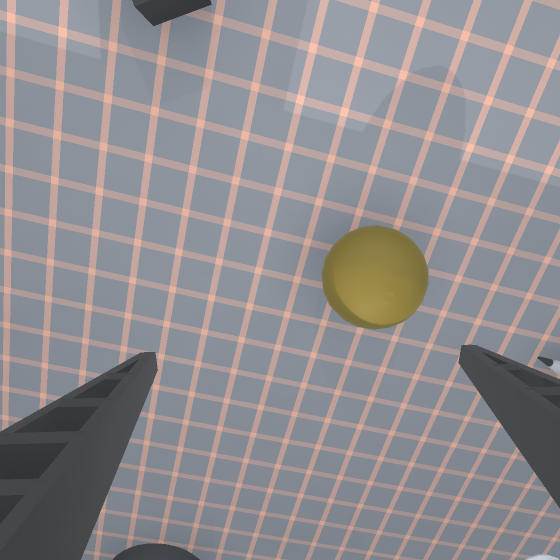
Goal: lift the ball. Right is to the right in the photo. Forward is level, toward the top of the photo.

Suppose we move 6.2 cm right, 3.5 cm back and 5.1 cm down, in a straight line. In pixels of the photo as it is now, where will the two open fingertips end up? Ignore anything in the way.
[333, 366] and [527, 362]

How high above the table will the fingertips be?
7.8 cm

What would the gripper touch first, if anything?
Nothing

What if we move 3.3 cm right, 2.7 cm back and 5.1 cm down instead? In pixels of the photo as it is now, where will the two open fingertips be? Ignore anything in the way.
[270, 352] and [468, 348]

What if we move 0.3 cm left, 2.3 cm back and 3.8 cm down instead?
[183, 360] and [401, 355]
